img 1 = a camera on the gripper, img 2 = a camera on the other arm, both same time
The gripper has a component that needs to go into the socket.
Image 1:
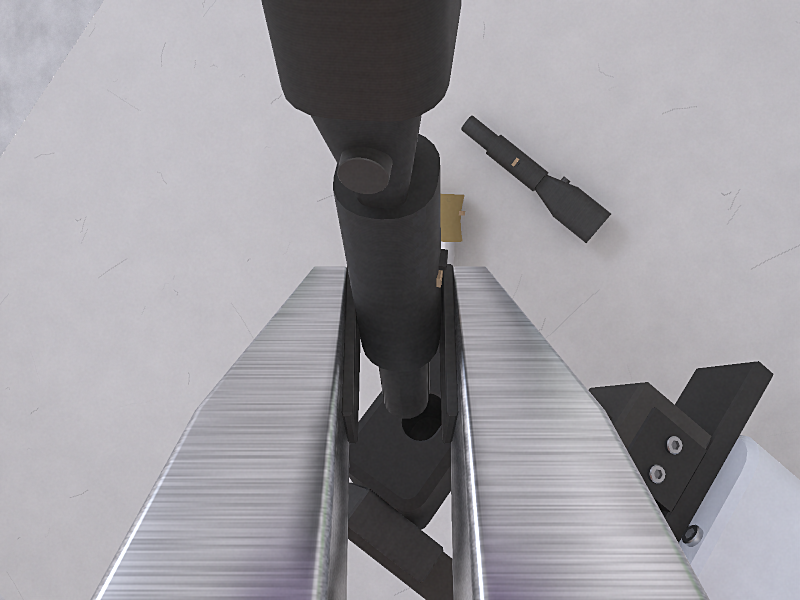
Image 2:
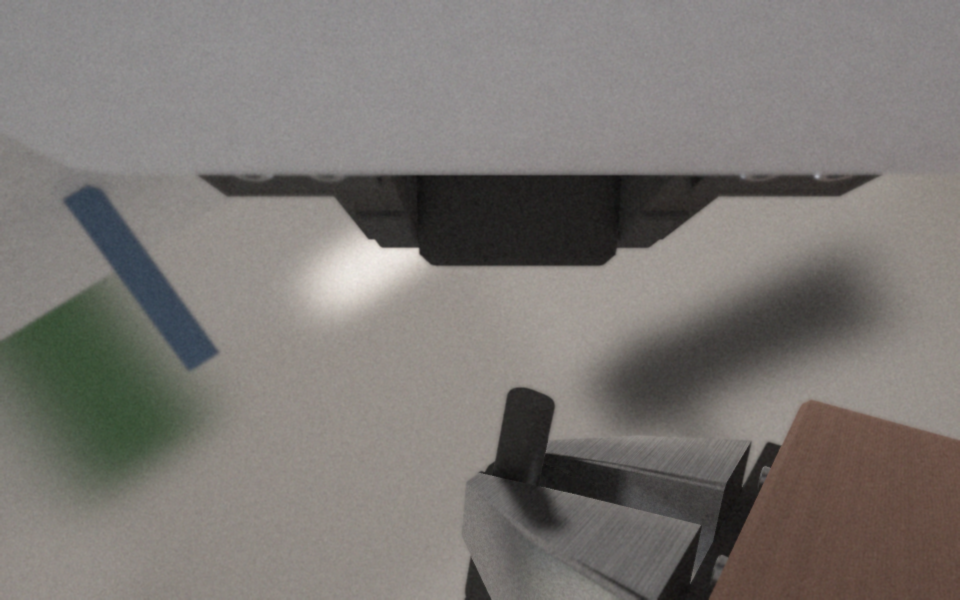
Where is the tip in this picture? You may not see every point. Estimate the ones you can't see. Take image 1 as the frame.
(407, 391)
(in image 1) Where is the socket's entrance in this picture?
(424, 416)
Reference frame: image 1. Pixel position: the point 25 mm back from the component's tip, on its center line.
(400, 314)
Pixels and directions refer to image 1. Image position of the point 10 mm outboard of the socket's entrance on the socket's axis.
(423, 403)
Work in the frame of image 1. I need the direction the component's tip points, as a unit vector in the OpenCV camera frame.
[0.05, 0.55, 0.83]
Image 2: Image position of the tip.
(531, 397)
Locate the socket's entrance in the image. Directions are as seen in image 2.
(514, 258)
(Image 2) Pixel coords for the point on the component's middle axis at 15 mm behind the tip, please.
(519, 457)
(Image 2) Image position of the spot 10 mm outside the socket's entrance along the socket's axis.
(513, 308)
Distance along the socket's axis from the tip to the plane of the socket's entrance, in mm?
29 mm
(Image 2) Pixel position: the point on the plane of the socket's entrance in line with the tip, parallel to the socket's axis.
(534, 258)
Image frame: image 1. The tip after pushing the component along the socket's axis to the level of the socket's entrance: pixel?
(412, 431)
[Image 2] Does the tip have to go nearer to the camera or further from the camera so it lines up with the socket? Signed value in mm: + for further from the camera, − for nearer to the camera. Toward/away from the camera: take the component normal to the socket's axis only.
0
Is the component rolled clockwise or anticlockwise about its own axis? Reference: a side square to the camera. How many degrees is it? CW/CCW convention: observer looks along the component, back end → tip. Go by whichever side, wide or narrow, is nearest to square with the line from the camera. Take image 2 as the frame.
19° anticlockwise
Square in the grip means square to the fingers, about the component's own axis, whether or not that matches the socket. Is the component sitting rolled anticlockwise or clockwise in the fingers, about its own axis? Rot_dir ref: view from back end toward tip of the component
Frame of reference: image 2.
Clockwise
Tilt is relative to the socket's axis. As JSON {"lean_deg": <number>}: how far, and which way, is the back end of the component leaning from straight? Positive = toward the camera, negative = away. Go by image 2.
{"lean_deg": -5}
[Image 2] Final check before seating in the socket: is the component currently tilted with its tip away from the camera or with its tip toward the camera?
It is tilted with its tip 5° toward the camera.
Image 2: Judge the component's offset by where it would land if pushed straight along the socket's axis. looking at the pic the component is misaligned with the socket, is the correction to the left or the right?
to the left
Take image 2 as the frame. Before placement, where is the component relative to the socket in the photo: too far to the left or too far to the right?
It's too far to the right.
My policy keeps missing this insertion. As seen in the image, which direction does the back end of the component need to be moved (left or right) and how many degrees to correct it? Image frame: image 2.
Right, 9 degrees
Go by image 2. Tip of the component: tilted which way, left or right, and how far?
9° to the right
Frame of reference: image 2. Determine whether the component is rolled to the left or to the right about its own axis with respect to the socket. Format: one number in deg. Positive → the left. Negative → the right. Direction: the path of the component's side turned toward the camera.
29
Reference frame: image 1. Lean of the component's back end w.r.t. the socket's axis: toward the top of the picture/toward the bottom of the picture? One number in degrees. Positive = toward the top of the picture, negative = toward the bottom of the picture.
10
